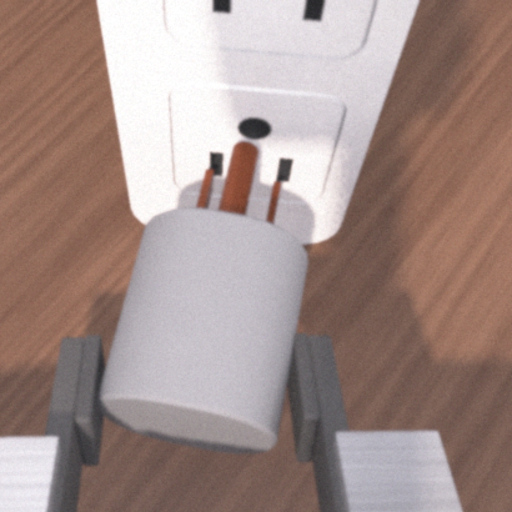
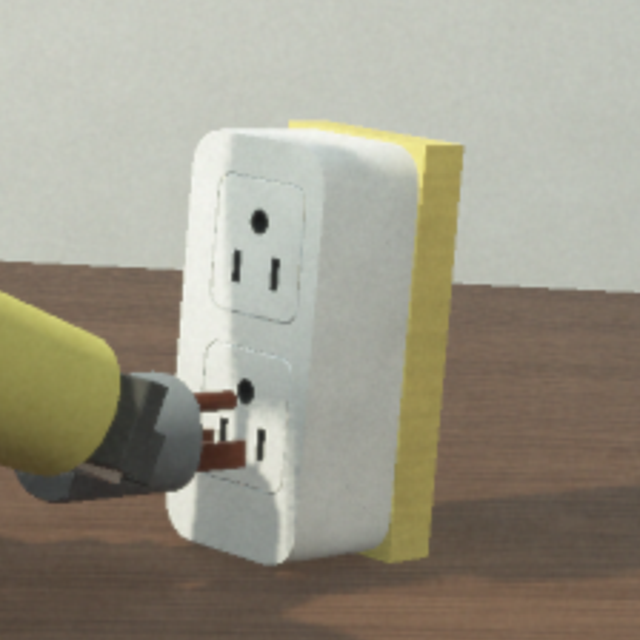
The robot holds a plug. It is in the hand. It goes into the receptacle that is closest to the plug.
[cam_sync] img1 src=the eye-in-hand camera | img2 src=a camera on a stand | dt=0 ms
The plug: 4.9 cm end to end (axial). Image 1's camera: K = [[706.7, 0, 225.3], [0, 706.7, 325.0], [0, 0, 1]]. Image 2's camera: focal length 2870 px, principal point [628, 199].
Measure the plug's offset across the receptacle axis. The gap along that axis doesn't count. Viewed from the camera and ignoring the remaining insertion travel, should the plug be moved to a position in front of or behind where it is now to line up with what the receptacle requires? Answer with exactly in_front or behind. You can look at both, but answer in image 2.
in_front

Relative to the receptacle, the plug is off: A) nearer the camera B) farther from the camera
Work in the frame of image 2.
B

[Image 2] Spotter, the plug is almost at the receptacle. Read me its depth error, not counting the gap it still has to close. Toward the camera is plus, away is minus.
-2 mm

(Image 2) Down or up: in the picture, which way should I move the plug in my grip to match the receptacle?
up

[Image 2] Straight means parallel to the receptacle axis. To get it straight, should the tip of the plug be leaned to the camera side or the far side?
Lean it 6.5° to the far side.
